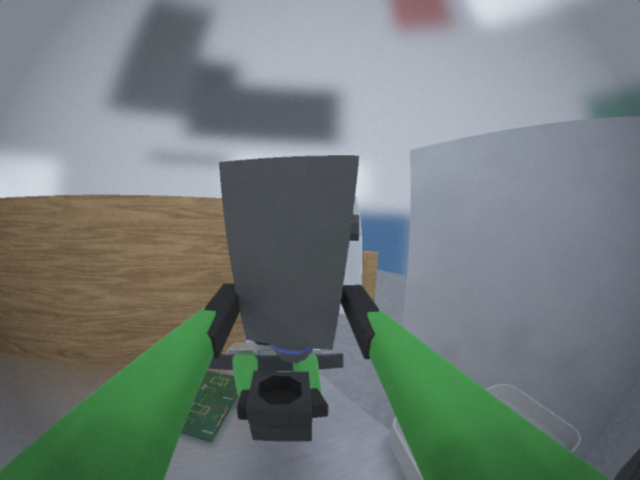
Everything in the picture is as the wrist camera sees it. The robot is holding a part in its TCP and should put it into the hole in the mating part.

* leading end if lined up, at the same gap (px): (277, 355)
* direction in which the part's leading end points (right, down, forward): [-0.01, 0.99, 0.10]
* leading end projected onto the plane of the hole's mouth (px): (294, 389)
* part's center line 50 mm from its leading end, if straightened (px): (293, 232)
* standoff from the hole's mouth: 19.9 mm
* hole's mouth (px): (279, 389)
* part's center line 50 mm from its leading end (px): (291, 231)
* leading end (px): (293, 355)
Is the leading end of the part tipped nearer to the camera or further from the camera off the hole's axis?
nearer
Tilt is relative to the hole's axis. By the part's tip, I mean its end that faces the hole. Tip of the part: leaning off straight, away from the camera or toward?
Toward
